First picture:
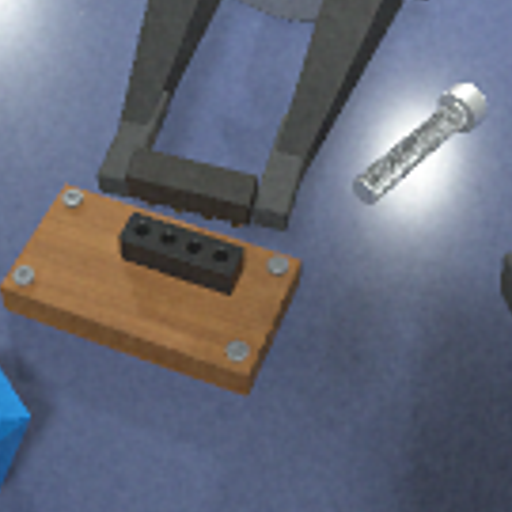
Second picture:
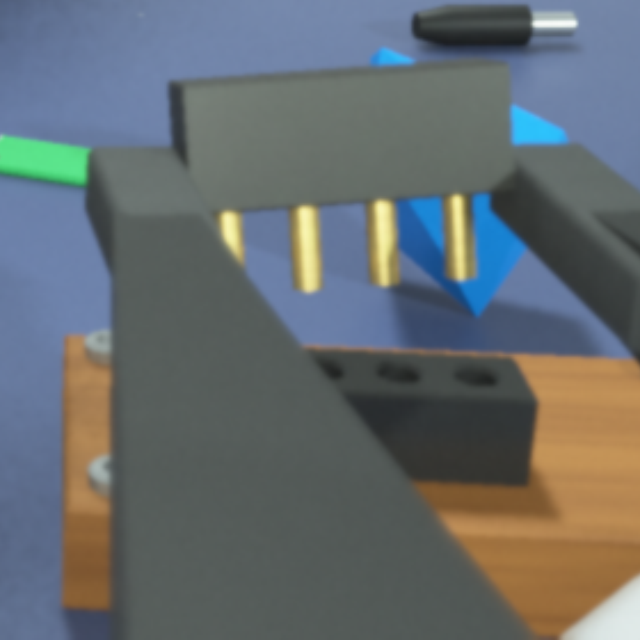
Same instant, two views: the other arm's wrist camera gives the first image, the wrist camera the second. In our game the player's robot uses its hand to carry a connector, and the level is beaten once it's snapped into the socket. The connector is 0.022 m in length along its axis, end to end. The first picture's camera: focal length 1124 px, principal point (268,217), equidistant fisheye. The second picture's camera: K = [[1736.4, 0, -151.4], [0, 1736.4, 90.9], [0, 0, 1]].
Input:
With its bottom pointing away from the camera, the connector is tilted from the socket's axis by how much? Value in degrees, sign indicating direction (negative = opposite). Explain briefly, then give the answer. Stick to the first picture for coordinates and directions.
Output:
Bottom at (193,212)
20 mm back along its center line: (191,179)
If it were straight, that would be at (191,163)
The difference has a component of 14.3 px toward the camera
At about 2.9 px/mm, that's 14.3 / 2.9 = 4.9 mm
Its upper end leans asin(4.9 / 20) = 14° that way, so its bottom points away from the camera
Final answer: 14
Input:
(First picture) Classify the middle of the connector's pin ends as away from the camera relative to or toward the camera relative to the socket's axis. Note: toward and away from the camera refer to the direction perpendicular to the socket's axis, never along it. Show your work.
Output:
The first picture: bottom at (193,212), socket at (181,242)
The second picture: bottom at (346,285), socket at (360,370)
Let g be the gap along the axis, d the offset away from the first picture's camera, and s the offset to the right in the first picture
s ≈ 3.9 mm
In the first picture it looks 8.0 mm out along the axis: 0.61 g + 0.79 d - 0.01 s = 8.0
In the second picture it looks 8.5 mm out along the axis: 0.9 g - 0.34 d - 0.26 s = 8.5
Solving: g = 11.2 mm, d = 1.6 mm
Final answer: away
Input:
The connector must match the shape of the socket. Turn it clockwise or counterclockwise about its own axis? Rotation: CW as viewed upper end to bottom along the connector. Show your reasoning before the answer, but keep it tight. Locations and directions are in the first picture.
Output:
Across its bottom, its midline runs from (147,200) to (241,224)
Matched to the socket, that would run from (149,195) to (239,229)
So it's rolled about 7° counterclockwise
Final answer: clockwise
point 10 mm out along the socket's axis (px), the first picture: (179,219)
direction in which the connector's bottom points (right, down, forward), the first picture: [-0.03, 0.42, 0.91]
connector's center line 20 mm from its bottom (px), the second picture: (335,94)
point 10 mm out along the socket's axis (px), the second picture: (368,284)
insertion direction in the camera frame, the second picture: [0.01, 0.95, 0.30]
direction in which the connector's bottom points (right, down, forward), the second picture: [0.07, 1.00, 0.07]
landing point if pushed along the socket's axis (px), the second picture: (337,381)
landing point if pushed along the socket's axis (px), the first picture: (194,237)
